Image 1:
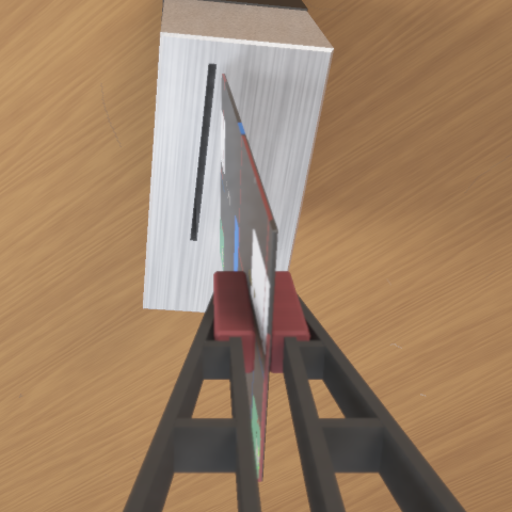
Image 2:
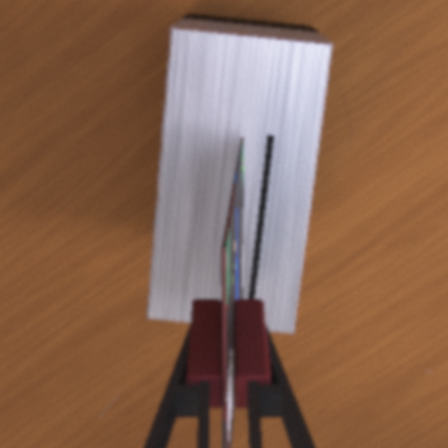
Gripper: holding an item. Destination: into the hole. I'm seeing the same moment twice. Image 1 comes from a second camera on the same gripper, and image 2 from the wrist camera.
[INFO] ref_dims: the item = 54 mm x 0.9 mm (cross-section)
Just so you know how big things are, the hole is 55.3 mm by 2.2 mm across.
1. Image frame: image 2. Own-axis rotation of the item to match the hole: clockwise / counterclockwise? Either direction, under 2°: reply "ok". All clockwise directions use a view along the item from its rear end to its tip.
clockwise

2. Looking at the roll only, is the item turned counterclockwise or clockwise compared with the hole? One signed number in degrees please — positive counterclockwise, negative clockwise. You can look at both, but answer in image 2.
6

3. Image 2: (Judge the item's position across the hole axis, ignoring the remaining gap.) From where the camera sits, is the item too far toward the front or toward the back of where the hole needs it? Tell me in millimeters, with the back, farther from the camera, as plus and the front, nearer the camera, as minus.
-1.2 mm

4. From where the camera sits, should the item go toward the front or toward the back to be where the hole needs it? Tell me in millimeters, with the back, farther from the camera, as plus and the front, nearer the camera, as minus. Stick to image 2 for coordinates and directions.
+1.2 mm

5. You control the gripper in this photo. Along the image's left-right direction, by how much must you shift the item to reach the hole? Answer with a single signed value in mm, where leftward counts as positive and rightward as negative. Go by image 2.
-5.4 mm

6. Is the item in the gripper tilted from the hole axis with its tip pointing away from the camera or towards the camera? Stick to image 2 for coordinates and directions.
towards

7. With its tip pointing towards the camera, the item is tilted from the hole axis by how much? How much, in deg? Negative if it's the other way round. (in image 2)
2

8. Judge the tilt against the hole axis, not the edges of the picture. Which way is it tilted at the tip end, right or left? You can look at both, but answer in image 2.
right

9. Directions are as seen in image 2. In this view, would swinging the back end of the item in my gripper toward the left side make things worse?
Yes
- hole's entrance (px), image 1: (202, 158)
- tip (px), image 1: (222, 168)
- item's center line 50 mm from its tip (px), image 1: (242, 260)
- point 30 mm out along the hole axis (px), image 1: (205, 209)
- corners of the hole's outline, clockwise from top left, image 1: (208, 63), (216, 64), (197, 240), (189, 240)
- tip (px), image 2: (242, 226)
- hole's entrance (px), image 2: (260, 225)
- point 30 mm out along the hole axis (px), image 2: (262, 260)
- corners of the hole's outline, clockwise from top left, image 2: (267, 134), (274, 135), (253, 310), (246, 309)
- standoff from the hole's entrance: 4.4 mm
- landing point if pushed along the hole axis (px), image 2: (242, 221)
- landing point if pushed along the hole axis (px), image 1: (221, 161)
